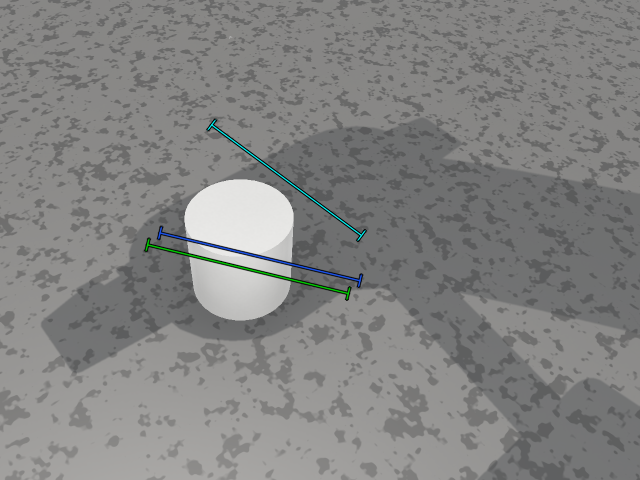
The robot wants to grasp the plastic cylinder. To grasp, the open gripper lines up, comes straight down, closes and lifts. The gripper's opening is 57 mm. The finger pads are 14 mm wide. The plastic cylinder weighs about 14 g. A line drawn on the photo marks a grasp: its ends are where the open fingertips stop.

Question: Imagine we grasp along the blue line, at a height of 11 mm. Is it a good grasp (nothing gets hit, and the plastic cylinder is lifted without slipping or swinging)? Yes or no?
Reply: Yes
